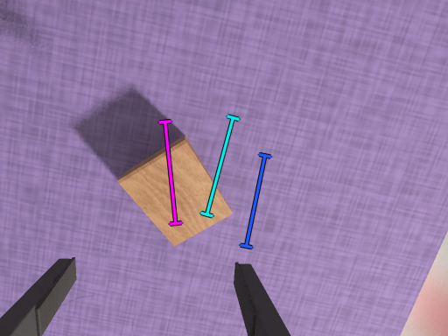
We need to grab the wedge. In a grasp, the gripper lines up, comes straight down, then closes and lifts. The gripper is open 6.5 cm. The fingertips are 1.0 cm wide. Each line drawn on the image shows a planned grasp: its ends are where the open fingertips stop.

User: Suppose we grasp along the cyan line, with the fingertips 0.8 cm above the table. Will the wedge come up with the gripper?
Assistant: No.
